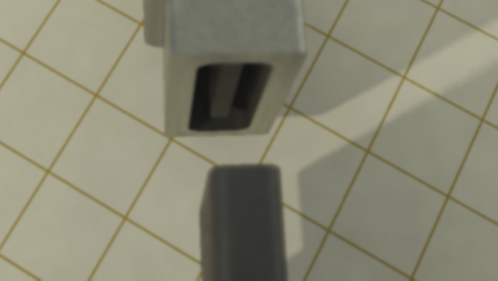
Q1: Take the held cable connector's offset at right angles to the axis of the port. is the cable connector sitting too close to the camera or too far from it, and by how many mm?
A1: too close to the camera, 0.8 mm
